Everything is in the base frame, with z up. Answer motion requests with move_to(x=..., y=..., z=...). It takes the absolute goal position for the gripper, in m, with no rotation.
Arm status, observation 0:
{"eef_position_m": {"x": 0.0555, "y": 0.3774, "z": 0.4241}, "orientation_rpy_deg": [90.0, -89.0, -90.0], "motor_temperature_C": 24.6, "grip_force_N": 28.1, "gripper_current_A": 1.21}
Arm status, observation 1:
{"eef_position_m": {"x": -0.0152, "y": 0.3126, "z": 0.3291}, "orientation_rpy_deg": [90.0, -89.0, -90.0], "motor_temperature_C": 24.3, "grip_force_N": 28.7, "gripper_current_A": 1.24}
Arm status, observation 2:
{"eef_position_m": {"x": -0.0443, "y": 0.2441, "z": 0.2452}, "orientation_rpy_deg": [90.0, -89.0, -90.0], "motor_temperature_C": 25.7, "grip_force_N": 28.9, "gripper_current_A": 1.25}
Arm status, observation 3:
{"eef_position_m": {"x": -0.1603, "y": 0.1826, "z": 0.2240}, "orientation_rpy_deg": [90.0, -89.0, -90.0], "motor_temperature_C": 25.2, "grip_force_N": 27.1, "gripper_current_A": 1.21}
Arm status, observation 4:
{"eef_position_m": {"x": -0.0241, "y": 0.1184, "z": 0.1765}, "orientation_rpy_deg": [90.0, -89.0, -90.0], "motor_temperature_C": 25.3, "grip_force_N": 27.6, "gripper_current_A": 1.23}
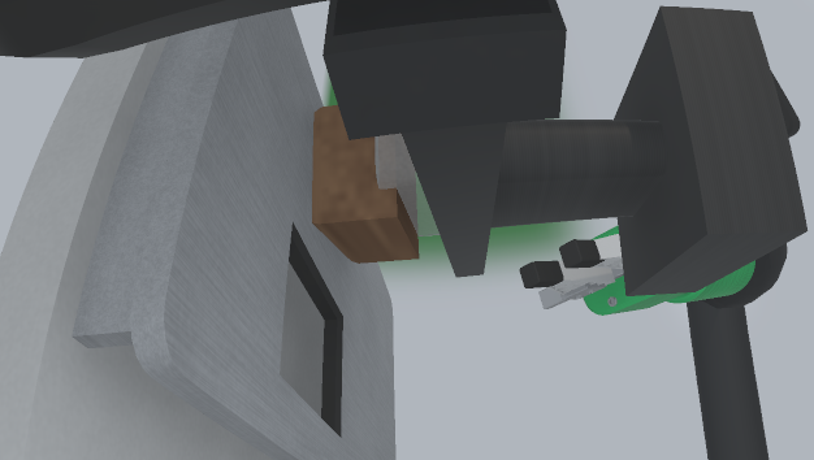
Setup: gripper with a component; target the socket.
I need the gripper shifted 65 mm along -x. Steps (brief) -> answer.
Now at {"x": -0.0241, "y": 0.1184, "z": 0.1765}
Move by {"x": -0.0650, "y": 0.0000, "z": 0.0000}
x: -0.0241 - 0.0650 = -0.0891
y: 0.1184 + 0.0000 = 0.1184
z: 0.1765 + 0.0000 = 0.1765
So: move_to(x=-0.0891, y=0.1184, z=0.1765)
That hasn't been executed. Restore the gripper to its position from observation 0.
move_to(x=0.0555, y=0.3774, z=0.4241)
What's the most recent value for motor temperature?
25.3 C
